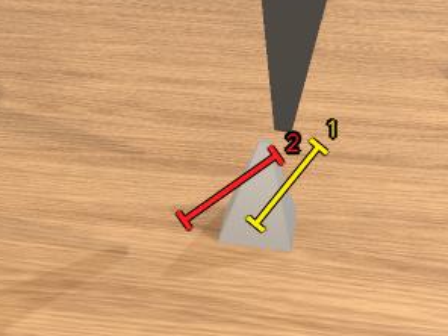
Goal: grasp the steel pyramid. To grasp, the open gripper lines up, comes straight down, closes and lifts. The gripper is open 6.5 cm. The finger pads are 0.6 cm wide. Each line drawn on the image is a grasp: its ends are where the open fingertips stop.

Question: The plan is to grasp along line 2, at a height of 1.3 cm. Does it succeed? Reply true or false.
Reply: false
